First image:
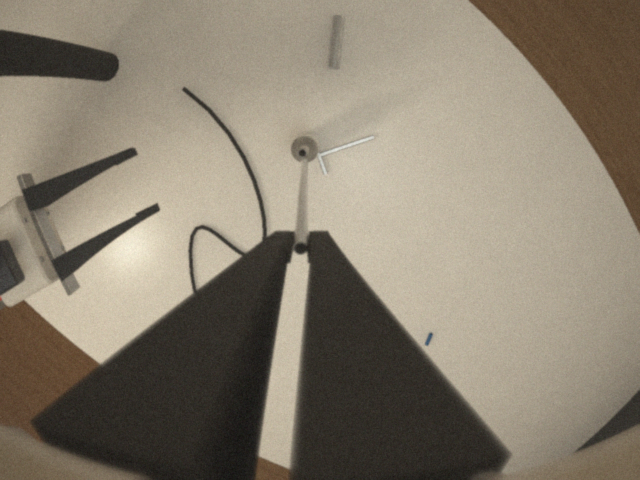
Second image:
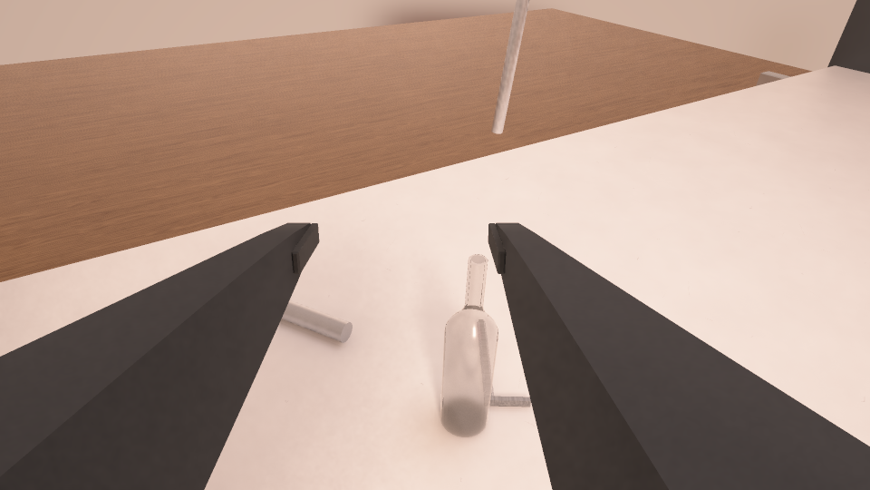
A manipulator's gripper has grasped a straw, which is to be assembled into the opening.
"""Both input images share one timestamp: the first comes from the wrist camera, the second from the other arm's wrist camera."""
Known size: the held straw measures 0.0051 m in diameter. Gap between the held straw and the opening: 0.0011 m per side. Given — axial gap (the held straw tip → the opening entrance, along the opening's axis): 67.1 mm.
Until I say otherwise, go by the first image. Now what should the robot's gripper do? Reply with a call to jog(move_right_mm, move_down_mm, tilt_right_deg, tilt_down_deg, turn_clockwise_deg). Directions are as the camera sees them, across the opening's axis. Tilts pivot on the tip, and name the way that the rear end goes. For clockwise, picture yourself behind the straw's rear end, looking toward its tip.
jog(-5.1, -2.0, -2, -5, 0)
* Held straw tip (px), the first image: (304, 162)
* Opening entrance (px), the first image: (302, 152)
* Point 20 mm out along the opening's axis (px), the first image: (301, 154)
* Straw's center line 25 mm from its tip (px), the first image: (304, 169)
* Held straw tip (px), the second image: (496, 131)
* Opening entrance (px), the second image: (478, 259)
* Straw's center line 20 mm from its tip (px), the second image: (505, 87)
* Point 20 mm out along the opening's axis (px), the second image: (481, 226)
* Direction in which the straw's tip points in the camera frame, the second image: [-0.12, 0.83, 0.54]
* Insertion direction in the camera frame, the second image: [-0.02, 0.83, 0.55]
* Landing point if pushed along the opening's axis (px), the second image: (484, 254)
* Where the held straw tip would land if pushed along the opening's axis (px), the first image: (307, 155)
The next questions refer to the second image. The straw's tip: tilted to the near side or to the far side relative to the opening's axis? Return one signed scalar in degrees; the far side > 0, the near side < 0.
-1
